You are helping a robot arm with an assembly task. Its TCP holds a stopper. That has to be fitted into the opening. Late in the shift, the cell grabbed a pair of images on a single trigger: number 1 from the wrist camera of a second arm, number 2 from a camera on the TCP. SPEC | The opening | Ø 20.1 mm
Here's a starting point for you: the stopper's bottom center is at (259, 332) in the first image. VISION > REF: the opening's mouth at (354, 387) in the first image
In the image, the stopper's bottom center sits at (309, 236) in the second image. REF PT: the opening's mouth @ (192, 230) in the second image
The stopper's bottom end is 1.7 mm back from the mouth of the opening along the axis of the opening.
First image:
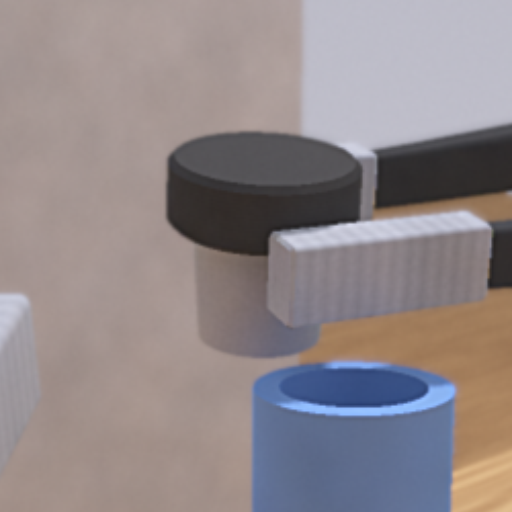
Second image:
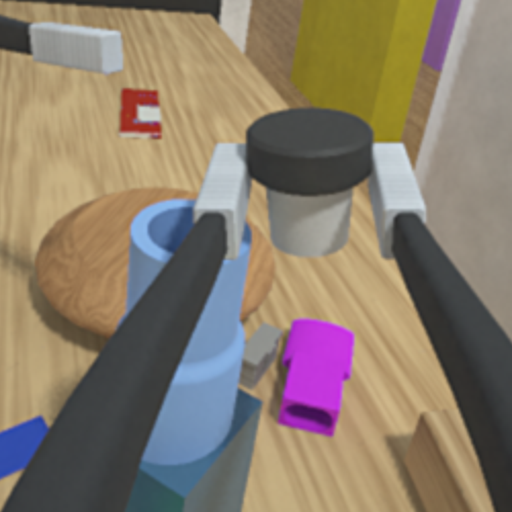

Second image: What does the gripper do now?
Swing the stopper's rear end 10° right and 3° to the near side, pivoting on its bottom. Move the stopper 26.5 mm left and 2.1 mm to the near side. Then slide it straight in.
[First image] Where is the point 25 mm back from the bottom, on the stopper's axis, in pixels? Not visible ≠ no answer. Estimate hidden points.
(265, 170)
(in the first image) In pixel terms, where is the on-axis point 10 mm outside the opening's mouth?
(355, 313)
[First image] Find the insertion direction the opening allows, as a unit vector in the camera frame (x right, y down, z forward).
[-0.03, 0.97, 0.23]
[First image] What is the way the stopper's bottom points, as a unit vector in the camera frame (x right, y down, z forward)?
[-0.08, 0.92, 0.39]
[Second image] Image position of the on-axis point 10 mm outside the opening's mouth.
(196, 192)
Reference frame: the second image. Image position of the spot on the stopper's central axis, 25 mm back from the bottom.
(309, 135)
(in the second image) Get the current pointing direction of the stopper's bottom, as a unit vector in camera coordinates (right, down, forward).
[0.00, 0.92, 0.40]
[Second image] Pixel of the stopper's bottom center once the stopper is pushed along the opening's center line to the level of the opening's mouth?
(308, 242)
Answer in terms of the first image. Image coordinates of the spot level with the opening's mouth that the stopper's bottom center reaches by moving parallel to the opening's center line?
(259, 344)
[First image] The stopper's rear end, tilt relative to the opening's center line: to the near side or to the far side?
Near side
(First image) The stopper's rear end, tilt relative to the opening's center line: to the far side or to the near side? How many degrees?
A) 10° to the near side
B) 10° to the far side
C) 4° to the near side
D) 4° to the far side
A
